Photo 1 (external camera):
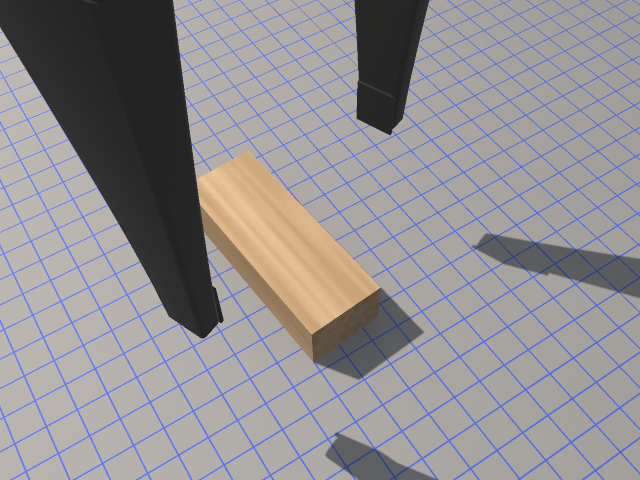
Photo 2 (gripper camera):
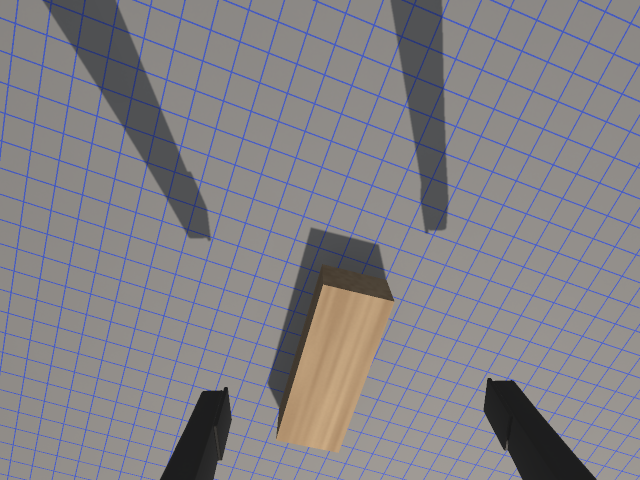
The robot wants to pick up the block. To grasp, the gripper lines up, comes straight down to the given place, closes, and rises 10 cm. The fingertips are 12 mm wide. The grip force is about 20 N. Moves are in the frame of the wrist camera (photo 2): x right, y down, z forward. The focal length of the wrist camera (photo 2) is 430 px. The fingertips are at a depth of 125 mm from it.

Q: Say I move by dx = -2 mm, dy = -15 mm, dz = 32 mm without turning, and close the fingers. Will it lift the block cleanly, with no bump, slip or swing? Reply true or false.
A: true

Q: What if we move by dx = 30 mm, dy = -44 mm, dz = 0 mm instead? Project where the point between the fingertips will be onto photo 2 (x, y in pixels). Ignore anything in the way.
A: (460, 246)

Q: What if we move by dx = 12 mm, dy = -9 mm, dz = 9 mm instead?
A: (395, 360)

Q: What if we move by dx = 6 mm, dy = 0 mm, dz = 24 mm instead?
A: (369, 373)

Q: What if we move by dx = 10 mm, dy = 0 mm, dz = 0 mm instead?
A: (391, 398)

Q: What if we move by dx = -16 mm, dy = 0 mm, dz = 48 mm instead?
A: (308, 355)

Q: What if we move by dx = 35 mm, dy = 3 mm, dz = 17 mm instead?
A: (459, 389)

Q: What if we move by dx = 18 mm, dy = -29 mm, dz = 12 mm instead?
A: (410, 292)
